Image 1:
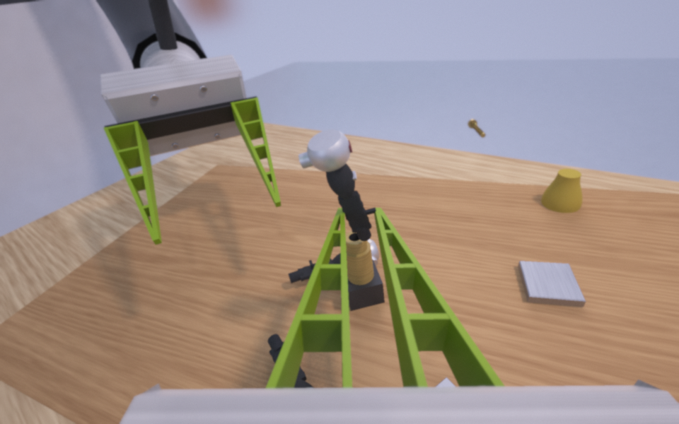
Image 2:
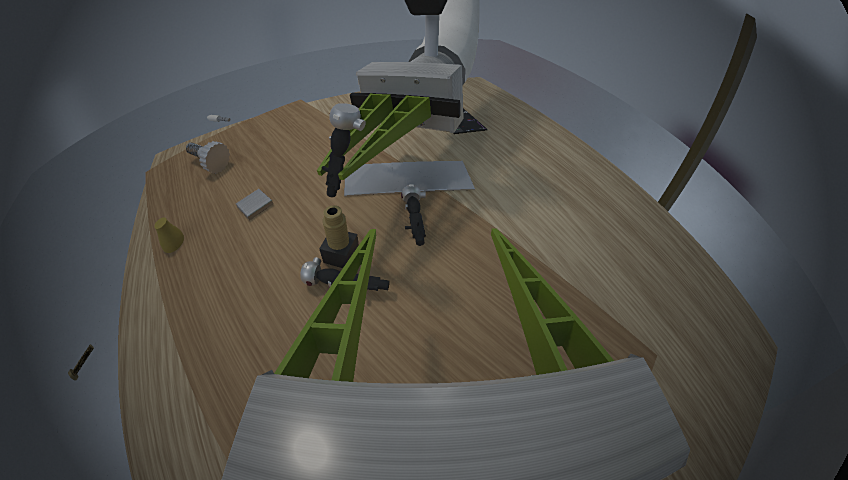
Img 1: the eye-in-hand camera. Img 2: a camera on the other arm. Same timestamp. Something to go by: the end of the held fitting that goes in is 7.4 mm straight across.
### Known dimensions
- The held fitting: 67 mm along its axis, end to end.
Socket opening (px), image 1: (355, 237)
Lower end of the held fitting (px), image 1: (365, 236)
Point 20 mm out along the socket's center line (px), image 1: (351, 209)
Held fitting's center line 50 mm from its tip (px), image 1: (336, 169)
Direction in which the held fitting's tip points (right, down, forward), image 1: [0.31, 0.66, 0.68]
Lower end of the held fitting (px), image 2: (331, 194)
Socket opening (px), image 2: (332, 211)
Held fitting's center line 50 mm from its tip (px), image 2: (341, 132)
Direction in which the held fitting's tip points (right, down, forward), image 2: [-0.29, 0.70, 0.66]
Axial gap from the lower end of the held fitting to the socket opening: 6.8 mm
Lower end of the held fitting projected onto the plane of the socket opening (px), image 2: (332, 201)
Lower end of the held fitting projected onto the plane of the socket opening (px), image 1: (366, 245)

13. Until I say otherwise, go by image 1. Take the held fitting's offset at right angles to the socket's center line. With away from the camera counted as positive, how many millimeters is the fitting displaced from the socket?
-8.9 mm

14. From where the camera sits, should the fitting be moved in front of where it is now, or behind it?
behind

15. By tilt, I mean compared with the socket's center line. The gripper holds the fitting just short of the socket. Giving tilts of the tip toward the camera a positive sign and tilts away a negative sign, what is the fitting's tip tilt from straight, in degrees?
-9.8°

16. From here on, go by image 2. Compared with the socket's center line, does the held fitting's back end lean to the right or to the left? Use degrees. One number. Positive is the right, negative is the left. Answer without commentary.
14.5

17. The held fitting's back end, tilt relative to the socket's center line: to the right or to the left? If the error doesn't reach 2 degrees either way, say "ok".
Right
